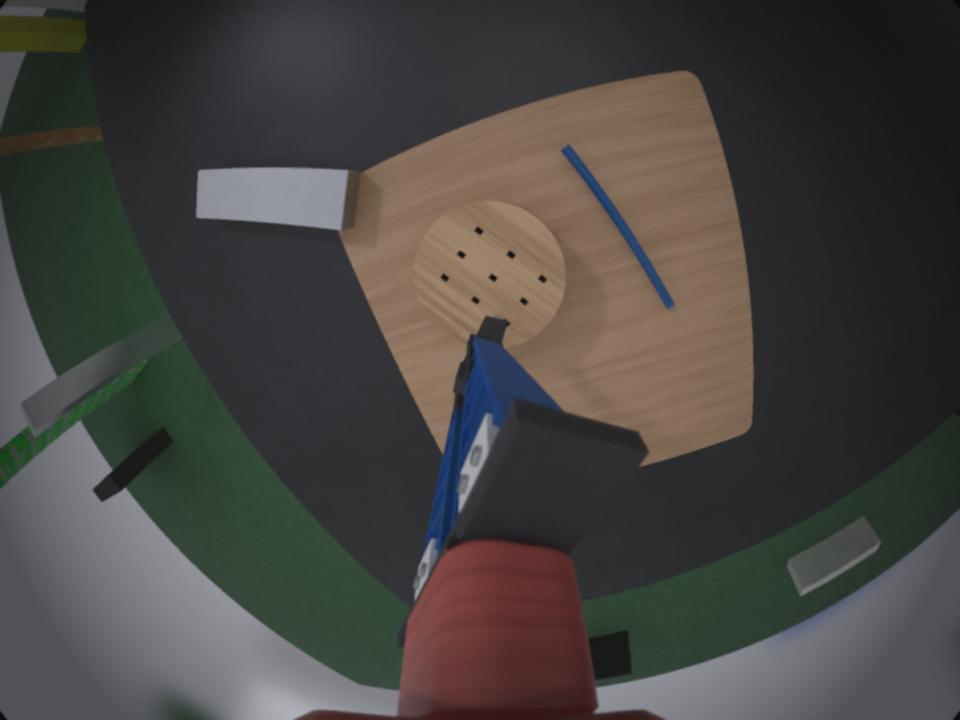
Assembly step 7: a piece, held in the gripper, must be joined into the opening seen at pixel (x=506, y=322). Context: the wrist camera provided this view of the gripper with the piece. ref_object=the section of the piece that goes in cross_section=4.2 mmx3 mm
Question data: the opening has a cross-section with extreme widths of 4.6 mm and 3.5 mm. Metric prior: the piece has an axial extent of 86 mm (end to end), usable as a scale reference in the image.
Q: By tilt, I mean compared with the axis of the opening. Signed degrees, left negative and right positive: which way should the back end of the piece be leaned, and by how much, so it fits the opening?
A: +2.3°
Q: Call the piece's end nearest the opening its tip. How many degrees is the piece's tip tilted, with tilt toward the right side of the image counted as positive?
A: 2.3°
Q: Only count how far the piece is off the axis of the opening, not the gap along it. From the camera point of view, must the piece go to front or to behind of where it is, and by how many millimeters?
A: To behind, 3 mm
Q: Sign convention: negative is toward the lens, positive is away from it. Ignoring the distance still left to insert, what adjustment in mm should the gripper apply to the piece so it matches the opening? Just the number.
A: 3
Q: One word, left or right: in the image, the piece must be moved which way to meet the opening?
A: right
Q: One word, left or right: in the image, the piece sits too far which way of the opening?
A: left
